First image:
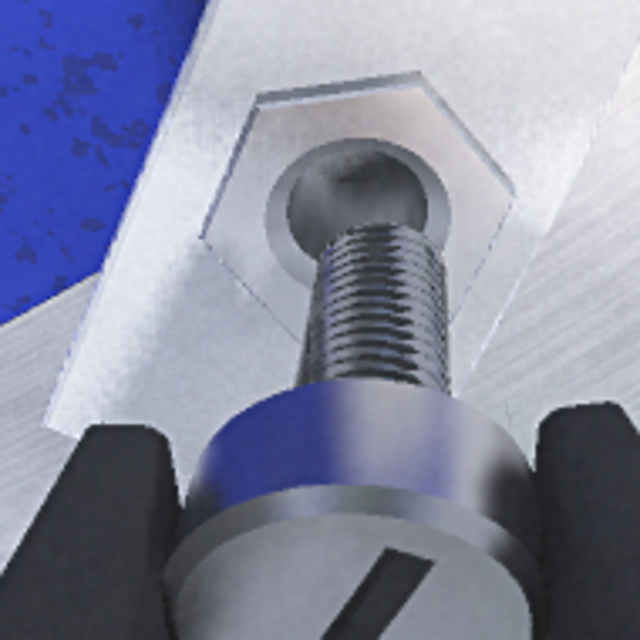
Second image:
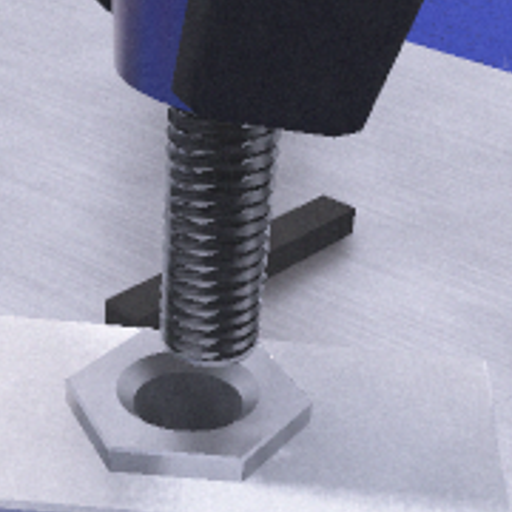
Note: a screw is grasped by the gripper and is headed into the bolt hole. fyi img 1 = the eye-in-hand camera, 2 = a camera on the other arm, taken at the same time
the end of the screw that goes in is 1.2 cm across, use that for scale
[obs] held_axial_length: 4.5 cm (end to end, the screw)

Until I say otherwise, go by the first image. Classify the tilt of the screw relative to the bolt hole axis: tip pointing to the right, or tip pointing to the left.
right

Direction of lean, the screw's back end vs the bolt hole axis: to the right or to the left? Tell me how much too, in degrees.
left, 4 degrees
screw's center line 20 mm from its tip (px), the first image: [371, 401]
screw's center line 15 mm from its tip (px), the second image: [217, 229]
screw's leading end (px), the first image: [380, 275]

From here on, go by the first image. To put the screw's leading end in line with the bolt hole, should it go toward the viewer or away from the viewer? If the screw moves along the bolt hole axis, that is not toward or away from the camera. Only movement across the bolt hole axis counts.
toward

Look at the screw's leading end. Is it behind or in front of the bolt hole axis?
behind
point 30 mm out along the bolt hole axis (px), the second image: [195, 148]

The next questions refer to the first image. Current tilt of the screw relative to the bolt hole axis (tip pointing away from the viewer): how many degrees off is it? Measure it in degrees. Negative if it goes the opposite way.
0

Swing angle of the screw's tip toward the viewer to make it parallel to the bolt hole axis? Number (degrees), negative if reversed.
0
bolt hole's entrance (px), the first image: [358, 221]
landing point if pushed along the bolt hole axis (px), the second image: [207, 377]
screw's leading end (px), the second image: [208, 340]
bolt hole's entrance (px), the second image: [188, 388]
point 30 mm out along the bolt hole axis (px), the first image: [368, 405]
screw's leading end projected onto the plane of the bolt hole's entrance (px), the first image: [378, 248]

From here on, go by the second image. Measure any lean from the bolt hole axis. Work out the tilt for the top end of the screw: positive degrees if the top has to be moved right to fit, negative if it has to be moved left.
-2°

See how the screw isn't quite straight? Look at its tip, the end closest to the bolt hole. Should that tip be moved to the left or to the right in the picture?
Right

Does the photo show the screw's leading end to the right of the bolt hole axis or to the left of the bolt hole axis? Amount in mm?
right, 2 mm
